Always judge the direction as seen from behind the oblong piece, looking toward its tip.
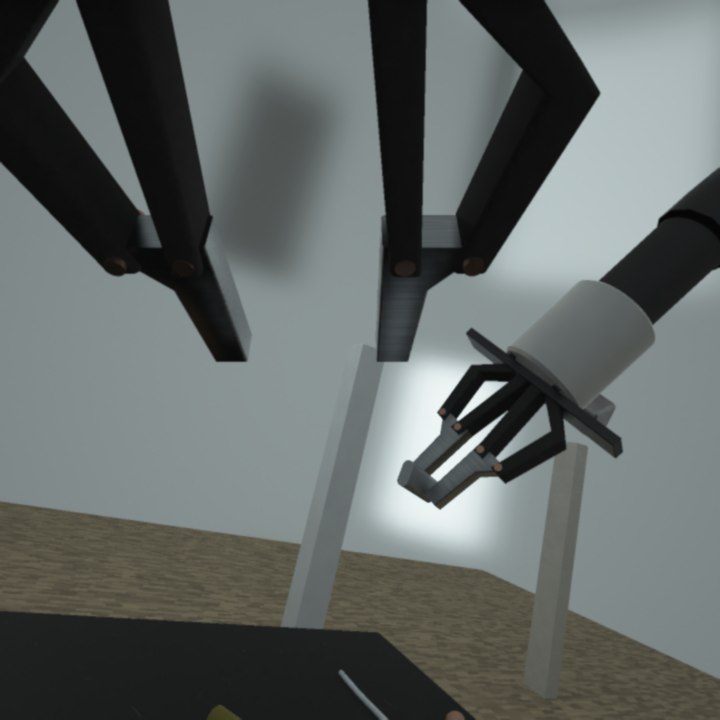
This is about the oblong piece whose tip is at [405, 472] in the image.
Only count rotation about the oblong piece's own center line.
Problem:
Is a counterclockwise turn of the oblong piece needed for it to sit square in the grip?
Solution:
Yes
